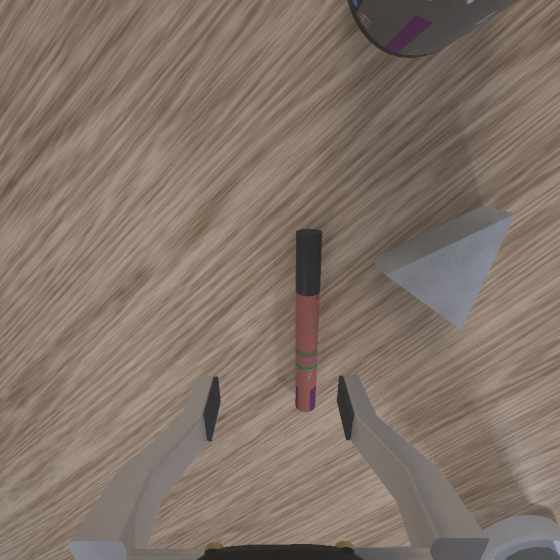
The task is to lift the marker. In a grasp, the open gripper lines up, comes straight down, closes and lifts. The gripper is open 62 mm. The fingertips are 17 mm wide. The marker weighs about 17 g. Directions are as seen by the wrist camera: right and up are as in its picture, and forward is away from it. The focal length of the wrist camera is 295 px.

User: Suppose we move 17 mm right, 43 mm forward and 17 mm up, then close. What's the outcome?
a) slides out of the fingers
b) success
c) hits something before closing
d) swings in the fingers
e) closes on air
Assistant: e

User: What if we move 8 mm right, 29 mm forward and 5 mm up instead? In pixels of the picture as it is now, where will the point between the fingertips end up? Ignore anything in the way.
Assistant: (291, 363)

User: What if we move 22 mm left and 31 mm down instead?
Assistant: (235, 446)
